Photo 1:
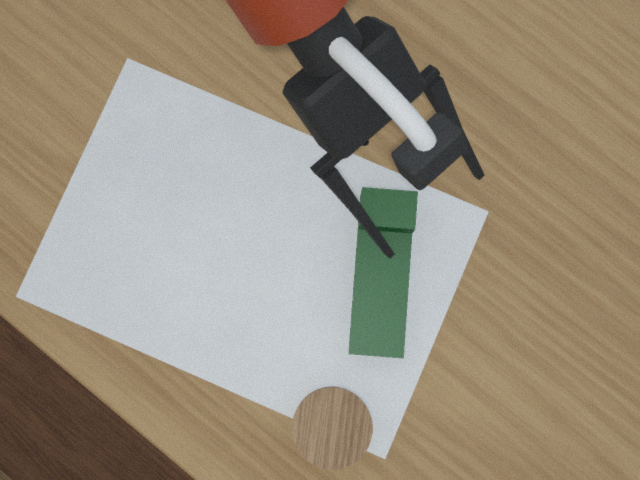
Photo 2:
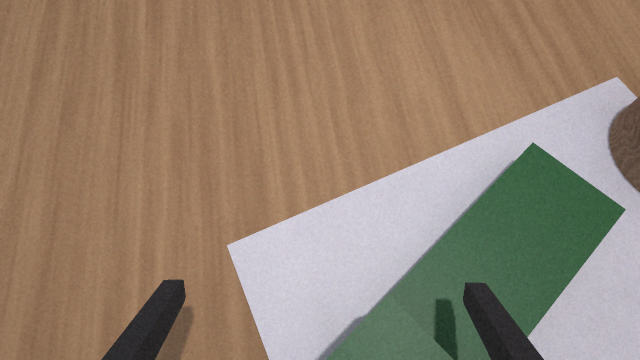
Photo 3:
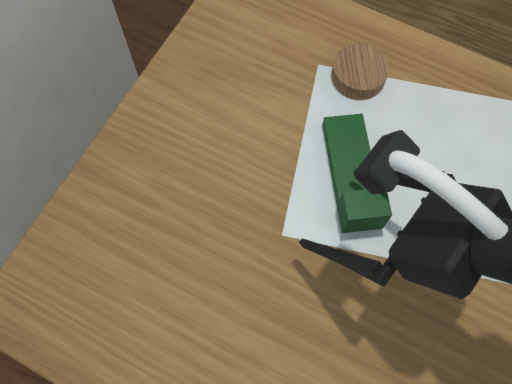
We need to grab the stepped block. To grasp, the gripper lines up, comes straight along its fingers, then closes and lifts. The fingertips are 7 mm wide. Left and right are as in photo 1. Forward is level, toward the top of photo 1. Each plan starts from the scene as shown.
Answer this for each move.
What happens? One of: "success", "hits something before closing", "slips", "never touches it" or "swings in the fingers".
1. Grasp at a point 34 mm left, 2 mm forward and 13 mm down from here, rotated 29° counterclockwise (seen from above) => success
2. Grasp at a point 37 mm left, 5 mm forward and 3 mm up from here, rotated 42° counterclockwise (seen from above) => success
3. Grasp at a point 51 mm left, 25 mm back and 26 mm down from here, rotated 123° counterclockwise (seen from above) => success
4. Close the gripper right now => slips
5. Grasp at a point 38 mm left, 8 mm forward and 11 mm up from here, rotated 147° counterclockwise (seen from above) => never touches it
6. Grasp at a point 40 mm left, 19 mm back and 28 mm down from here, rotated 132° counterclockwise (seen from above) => success
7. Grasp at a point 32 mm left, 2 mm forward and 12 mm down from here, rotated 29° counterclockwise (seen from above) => success
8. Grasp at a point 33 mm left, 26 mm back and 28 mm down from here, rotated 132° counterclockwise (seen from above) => success
